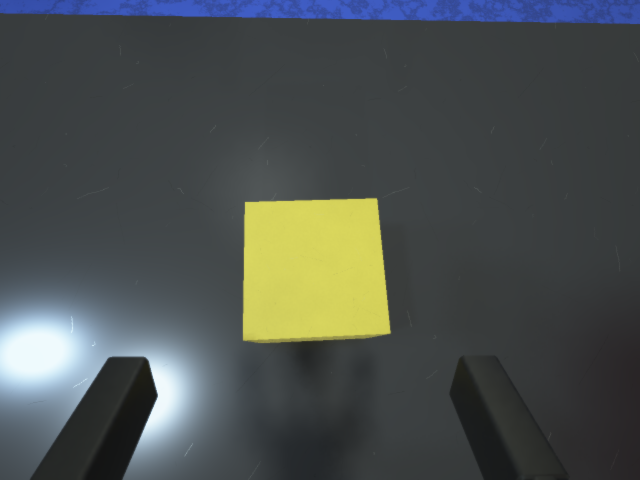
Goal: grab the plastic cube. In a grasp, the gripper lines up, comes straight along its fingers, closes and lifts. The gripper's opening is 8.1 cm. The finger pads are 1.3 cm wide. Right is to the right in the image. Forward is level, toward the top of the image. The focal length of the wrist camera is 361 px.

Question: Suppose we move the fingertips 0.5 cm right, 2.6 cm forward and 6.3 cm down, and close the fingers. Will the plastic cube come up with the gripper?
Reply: Yes
